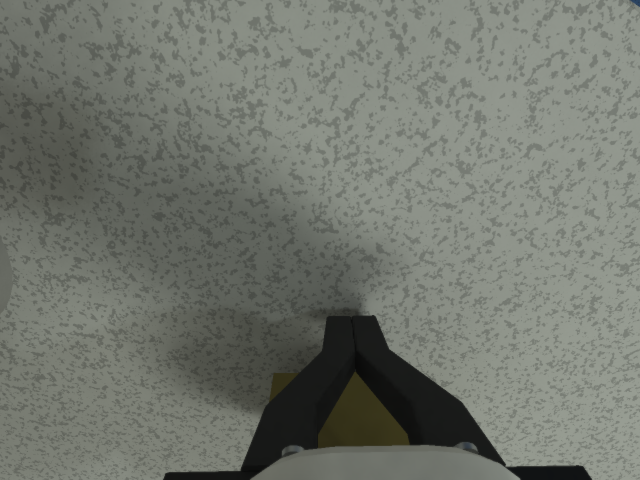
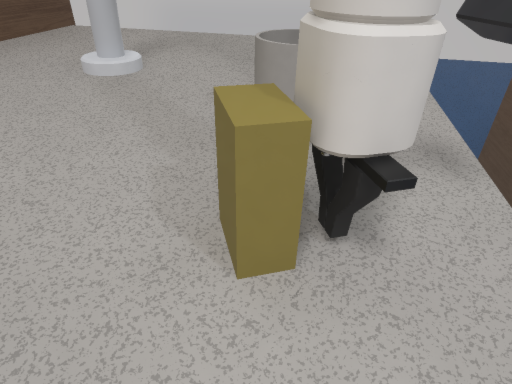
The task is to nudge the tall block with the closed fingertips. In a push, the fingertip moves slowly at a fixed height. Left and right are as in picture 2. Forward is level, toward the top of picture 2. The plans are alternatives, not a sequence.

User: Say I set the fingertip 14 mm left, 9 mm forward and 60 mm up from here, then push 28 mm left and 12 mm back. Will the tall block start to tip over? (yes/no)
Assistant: yes

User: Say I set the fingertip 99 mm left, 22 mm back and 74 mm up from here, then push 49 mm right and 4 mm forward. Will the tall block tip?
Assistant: Yes.

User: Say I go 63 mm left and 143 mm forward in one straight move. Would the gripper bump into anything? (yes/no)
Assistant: yes

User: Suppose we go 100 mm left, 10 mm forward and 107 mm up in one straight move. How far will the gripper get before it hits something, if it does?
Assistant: About 7 mm
